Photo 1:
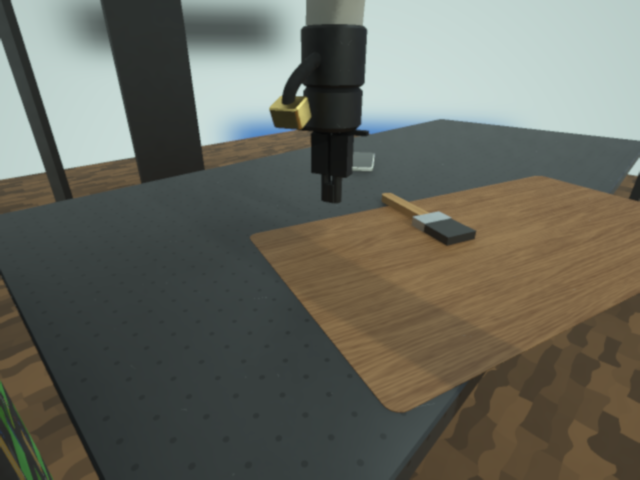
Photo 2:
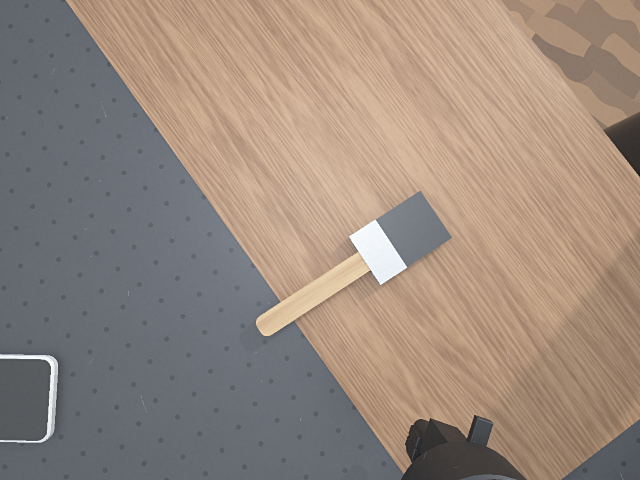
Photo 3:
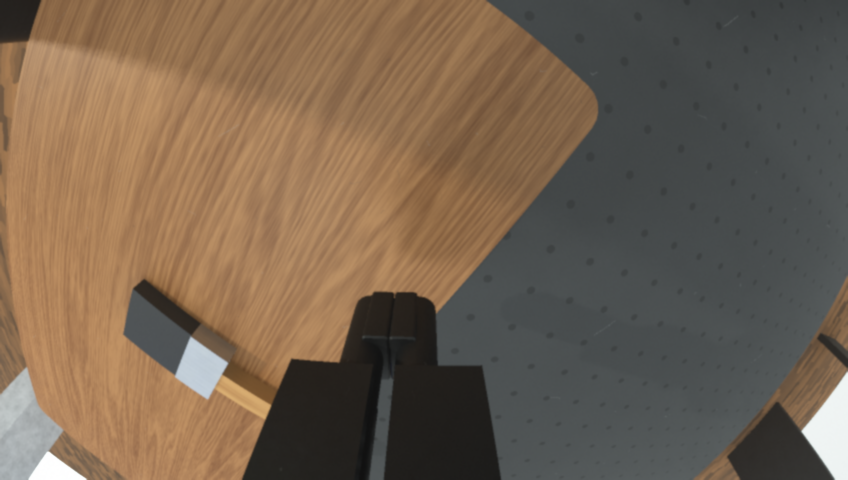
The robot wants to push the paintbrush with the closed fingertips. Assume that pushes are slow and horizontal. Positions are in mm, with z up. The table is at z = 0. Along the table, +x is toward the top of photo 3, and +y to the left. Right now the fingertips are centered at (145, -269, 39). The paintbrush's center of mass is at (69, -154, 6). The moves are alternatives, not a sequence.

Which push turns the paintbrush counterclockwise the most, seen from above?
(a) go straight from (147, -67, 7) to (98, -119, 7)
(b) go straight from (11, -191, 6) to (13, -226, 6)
(b)
